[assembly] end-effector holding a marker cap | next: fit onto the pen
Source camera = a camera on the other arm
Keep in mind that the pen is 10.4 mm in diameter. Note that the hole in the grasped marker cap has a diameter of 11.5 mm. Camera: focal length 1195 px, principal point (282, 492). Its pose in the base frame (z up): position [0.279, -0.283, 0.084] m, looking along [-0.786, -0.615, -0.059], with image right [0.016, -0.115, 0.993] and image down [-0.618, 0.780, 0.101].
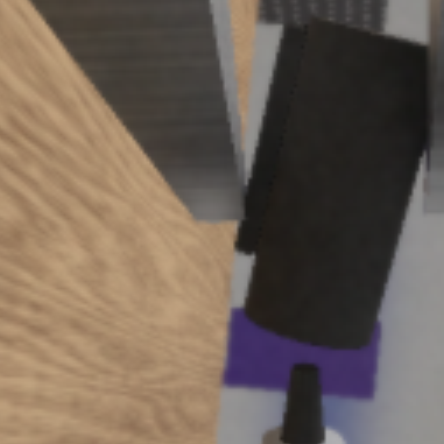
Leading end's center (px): (306, 326)
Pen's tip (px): (305, 367)
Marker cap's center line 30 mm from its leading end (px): (376, 51)
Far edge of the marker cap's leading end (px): (306, 310)
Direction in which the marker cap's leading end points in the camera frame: [-0.23, 0.89, 0.38]
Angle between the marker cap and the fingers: 38°
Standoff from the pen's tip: 4 mm
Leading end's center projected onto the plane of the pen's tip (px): (305, 357)
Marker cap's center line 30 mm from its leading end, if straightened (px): (317, 44)
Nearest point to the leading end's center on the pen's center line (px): (306, 336)
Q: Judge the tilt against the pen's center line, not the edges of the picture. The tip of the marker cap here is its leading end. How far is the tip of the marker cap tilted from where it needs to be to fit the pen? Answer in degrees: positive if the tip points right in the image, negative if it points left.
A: -12°
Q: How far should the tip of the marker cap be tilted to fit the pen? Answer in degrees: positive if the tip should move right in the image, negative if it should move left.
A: +12°
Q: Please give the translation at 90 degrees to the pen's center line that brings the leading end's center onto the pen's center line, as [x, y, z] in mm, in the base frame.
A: [1.6, 3.2, 0.3]
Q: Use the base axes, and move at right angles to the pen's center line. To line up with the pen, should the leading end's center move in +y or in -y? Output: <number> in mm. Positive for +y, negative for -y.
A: 3
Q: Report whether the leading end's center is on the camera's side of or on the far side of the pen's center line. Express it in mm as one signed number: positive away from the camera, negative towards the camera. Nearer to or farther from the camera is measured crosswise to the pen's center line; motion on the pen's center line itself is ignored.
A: 4
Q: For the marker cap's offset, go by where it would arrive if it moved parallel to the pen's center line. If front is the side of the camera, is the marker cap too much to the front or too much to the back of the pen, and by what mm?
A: Too much to the back, 4 mm.
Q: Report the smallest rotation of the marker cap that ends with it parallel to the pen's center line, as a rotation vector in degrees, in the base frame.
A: [5, 10, 3]
